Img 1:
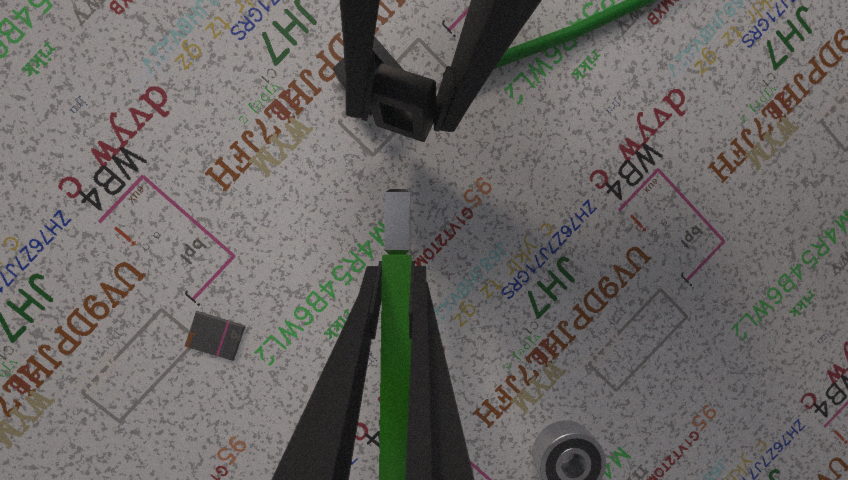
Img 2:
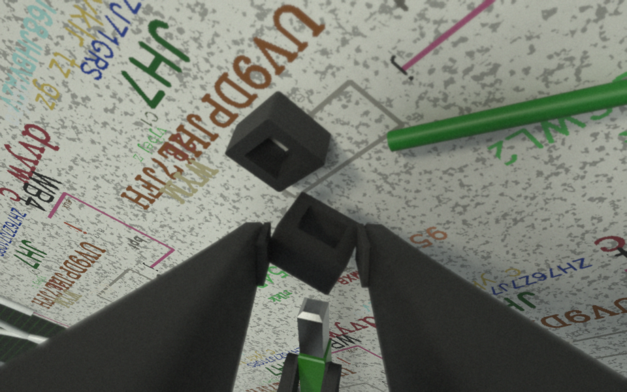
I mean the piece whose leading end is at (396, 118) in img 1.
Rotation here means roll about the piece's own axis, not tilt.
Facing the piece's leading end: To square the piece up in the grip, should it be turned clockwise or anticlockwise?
Clockwise
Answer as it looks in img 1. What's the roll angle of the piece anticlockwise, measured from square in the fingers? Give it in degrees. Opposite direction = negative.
19
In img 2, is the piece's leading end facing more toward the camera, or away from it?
Away
